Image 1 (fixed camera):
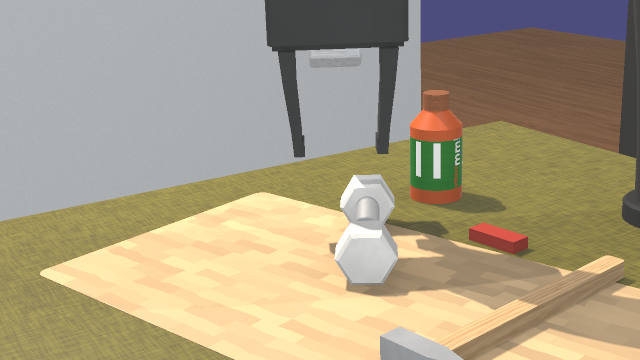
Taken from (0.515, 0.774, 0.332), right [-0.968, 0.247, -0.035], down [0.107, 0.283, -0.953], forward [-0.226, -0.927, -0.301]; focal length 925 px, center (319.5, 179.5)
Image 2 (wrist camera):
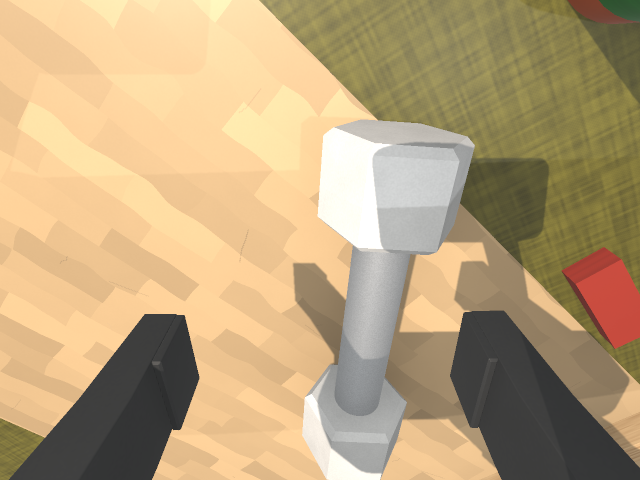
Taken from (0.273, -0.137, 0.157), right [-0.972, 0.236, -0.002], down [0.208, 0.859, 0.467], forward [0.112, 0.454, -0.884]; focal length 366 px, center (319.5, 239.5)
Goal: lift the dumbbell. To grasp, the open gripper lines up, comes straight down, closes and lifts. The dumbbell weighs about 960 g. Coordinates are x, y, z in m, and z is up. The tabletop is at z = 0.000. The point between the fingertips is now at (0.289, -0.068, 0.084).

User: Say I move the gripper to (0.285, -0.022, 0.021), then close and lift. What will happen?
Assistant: It's held firmly, and lifts cleanly.
